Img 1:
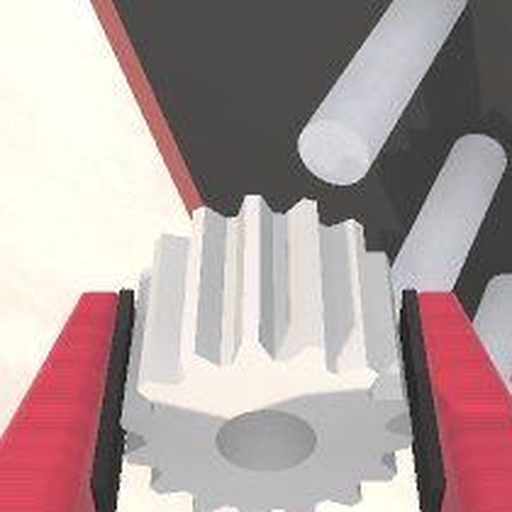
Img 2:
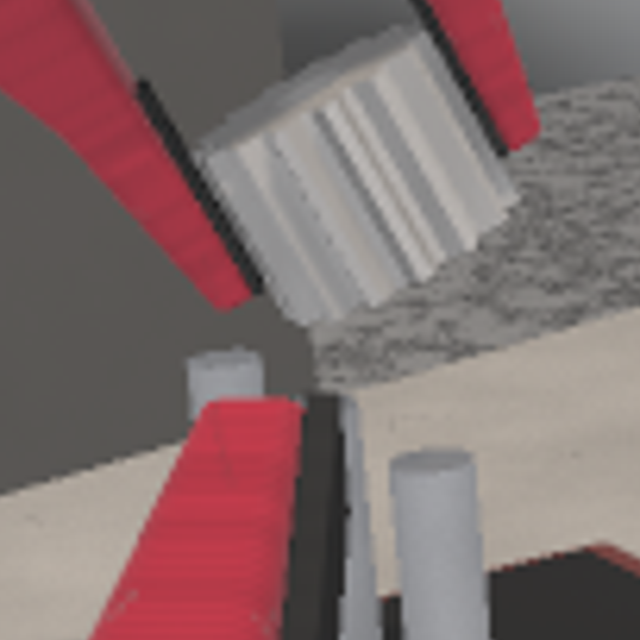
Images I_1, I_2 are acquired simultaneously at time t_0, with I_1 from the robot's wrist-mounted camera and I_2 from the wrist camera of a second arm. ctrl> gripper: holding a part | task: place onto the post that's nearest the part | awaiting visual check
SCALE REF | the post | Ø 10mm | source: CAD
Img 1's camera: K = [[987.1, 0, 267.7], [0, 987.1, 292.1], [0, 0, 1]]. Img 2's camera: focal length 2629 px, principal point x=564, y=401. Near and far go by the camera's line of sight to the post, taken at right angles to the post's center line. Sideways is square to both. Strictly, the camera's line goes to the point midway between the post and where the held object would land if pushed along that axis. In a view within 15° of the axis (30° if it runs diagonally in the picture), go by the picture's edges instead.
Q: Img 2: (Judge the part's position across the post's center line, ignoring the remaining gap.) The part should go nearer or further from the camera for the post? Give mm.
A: Nearer, 4.3 mm.
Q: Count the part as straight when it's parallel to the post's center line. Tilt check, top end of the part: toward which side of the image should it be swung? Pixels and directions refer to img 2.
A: Right
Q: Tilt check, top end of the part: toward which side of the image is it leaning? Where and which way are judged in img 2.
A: Left
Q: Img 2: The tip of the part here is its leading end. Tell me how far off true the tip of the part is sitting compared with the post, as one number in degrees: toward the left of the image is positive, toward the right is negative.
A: -24°
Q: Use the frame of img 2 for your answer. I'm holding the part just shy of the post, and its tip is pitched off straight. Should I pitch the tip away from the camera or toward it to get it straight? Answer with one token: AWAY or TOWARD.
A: TOWARD
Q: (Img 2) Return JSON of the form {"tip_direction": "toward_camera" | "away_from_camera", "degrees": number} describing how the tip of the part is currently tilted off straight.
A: {"tip_direction": "away_from_camera", "degrees": 3}
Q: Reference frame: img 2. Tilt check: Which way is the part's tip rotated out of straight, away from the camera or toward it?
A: The tip is rotated 3° away from the camera.
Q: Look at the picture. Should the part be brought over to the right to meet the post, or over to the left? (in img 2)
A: right
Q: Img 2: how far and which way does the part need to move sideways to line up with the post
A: 1.0 mm right
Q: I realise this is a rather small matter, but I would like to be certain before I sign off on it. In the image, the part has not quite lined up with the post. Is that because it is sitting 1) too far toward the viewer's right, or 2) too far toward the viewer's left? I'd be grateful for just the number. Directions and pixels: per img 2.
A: 2
